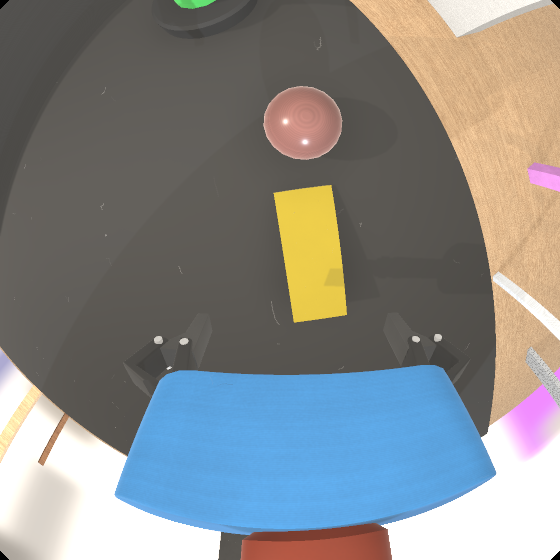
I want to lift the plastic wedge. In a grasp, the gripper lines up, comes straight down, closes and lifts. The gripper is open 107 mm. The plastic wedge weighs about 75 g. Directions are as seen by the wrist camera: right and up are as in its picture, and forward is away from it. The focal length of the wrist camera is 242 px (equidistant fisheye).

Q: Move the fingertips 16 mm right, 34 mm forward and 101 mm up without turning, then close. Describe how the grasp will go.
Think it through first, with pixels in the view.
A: Open fingertips: (246, 182) and (381, 186)
Their height above the table: 8 mm
Way in: clear.
Between the pads: nothing. They close 4 mm short of it.
Answer: The fingers miss it, and close on air.

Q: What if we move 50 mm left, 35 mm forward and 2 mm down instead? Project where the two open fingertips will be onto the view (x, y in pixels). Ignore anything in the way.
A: (164, 315) and (301, 318)

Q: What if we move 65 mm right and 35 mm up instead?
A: (319, 263) and (462, 267)
